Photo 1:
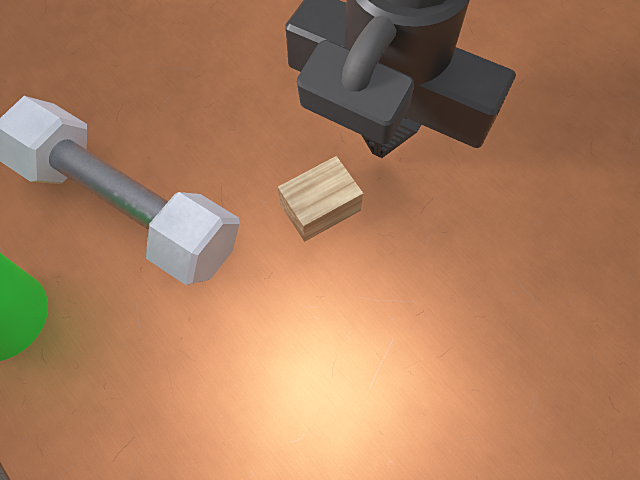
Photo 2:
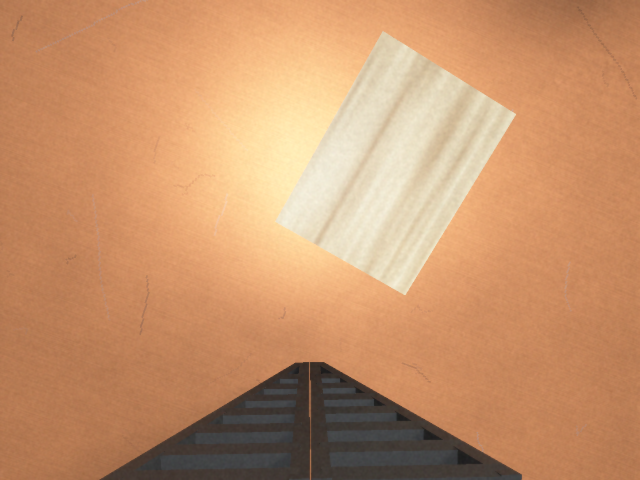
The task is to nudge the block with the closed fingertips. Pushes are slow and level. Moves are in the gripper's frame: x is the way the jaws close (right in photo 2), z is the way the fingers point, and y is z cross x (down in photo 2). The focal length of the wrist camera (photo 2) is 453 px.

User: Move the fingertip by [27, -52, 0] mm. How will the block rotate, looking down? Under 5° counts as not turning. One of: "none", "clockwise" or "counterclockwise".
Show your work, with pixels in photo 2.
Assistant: The push goes from [309, 381] to [412, 192].
In photo 2, it goes mostly up.
The center of mass is at [384, 169].
The push's line passes right of the center of mass.
Pushing up, right of the center of mass, turns it counterclockwise.
Answer: counterclockwise

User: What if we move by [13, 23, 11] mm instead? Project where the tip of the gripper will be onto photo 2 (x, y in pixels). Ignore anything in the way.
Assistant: [351, 436]
